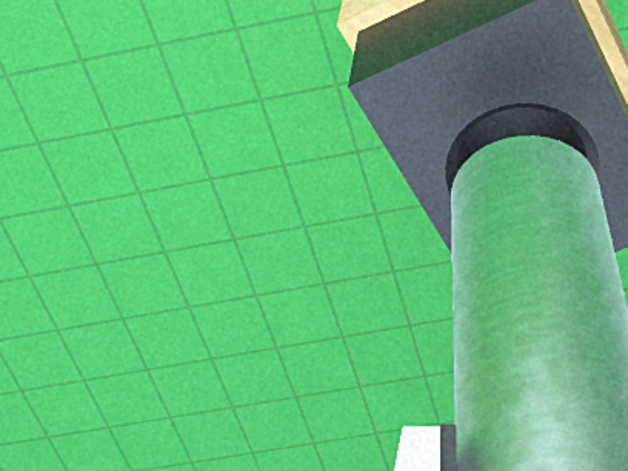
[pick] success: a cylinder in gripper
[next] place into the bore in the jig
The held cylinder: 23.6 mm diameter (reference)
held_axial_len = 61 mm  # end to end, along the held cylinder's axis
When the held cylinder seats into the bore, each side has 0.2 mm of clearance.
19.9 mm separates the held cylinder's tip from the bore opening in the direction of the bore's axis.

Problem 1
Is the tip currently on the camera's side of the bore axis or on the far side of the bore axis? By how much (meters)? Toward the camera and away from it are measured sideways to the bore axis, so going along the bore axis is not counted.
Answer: 0.0079 m to the camera's side

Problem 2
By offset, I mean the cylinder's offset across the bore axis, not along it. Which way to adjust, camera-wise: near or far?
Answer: Far.

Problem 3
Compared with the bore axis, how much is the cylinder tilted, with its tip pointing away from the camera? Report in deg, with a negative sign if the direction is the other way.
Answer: -4

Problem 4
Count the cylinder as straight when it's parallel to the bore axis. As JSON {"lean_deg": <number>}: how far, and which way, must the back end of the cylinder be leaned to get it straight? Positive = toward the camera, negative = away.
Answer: {"lean_deg": 4}
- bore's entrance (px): (522, 171)
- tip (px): (525, 196)
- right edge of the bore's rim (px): (588, 162)
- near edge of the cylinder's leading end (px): (516, 136)
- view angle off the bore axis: 33 degrees
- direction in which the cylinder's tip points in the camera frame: [0.00, -0.54, 0.84]
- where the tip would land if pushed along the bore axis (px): (516, 134)
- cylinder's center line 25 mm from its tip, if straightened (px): (539, 299)
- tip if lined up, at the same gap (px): (531, 236)
